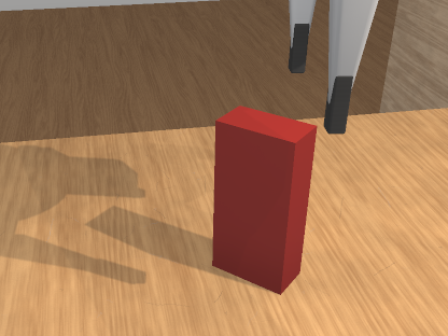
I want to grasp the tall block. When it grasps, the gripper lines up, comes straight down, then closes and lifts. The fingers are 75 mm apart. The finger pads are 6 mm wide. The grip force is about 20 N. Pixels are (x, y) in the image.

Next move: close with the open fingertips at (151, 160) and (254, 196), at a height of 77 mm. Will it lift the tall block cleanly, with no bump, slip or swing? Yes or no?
No
